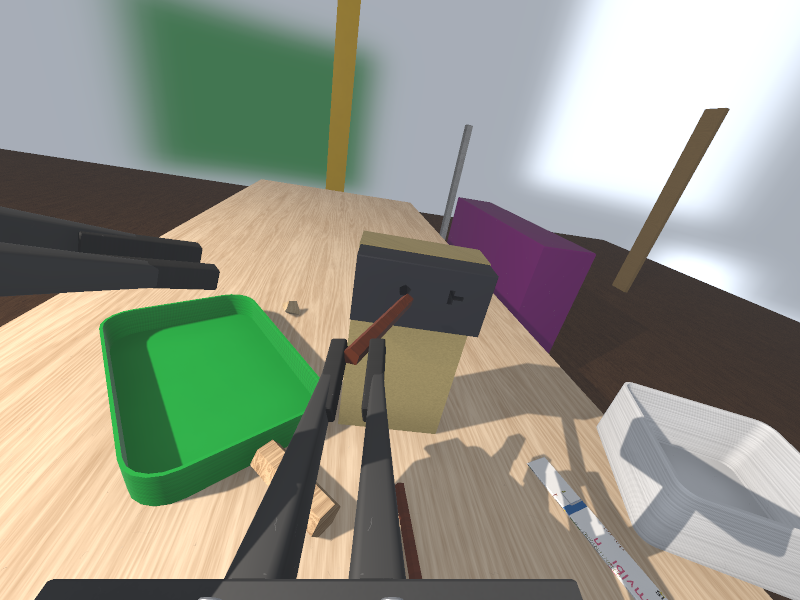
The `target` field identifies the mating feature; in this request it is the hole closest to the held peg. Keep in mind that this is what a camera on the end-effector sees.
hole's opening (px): (404, 290)
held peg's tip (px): (407, 299)
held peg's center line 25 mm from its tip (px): (392, 315)
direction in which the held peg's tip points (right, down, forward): [0.35, -0.33, 0.88]
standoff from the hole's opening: 1.29 cm
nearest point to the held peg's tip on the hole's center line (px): (405, 299)
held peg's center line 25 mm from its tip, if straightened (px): (409, 321)
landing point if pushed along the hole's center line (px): (406, 290)
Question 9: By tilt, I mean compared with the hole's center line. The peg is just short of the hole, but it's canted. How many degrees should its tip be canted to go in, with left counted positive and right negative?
+21.0°
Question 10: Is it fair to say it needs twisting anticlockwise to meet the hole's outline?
No
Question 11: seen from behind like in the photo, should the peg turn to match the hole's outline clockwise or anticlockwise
clockwise
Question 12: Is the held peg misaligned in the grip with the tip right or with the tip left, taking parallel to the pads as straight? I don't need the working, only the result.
right
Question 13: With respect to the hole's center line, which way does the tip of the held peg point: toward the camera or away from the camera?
away
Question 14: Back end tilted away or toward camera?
toward
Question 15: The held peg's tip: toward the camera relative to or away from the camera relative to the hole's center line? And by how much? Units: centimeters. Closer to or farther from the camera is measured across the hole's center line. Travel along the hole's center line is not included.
0.04 cm away
